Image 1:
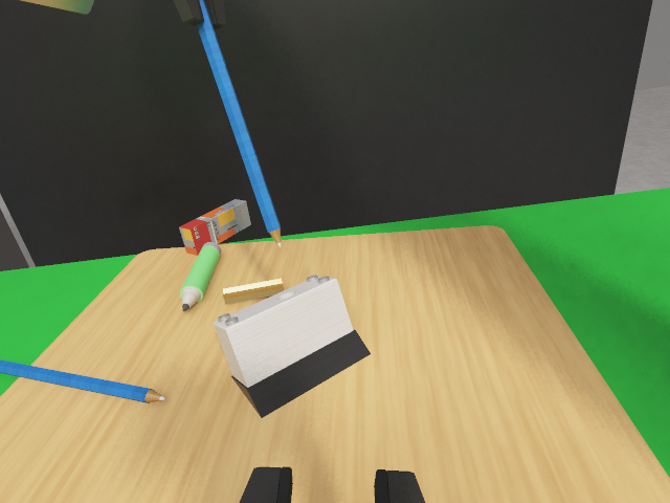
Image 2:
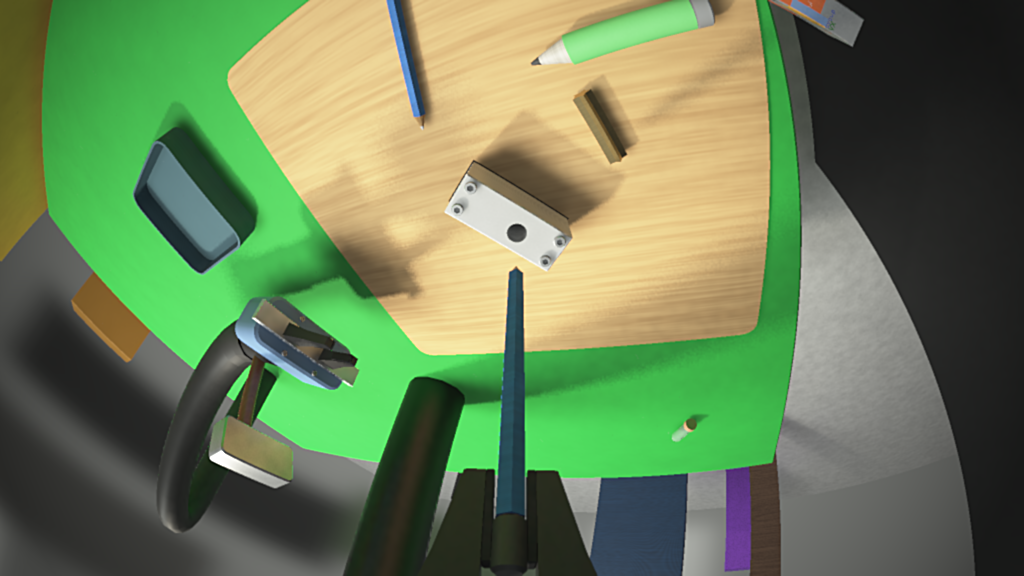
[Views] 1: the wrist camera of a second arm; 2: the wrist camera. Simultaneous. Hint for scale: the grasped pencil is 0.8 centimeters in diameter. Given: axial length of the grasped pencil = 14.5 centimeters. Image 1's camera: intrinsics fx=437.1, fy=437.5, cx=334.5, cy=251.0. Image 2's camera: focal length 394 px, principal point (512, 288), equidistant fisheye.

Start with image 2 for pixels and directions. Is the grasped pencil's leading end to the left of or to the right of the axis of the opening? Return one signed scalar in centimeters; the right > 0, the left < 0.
0.0

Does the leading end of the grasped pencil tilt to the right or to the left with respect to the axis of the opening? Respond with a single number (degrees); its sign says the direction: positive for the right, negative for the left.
0

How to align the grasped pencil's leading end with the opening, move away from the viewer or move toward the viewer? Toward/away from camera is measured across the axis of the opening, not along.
toward
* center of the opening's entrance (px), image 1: (286, 295)
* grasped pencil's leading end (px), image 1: (280, 246)
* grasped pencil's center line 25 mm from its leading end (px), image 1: (265, 202)
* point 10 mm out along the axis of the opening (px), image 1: (280, 279)
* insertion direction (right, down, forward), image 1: [0.30, 0.94, 0.17]
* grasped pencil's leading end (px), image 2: (516, 266)
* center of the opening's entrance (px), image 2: (516, 233)
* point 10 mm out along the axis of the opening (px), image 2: (516, 240)
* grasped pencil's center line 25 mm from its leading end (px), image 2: (515, 291)
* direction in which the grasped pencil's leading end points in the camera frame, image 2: [0.02, -0.49, 0.87]
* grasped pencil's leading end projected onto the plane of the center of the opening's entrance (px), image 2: (516, 244)
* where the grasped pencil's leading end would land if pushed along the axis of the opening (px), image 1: (296, 294)
